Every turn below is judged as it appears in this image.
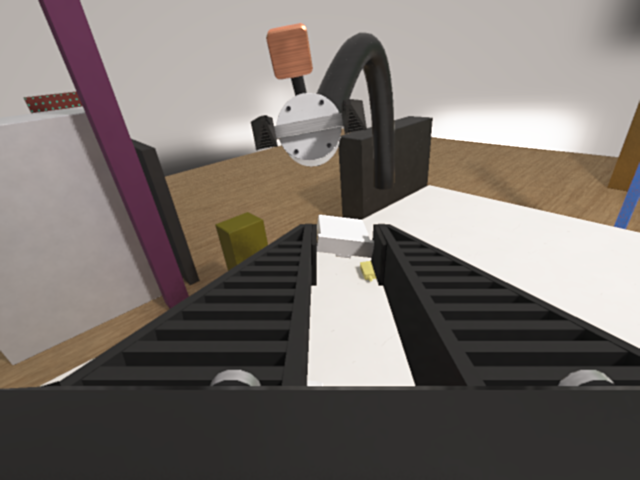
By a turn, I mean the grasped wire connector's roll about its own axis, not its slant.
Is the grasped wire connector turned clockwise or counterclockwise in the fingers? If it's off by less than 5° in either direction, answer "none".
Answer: Clockwise
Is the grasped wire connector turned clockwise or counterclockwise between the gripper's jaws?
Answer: Clockwise
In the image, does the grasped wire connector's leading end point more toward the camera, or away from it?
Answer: Away
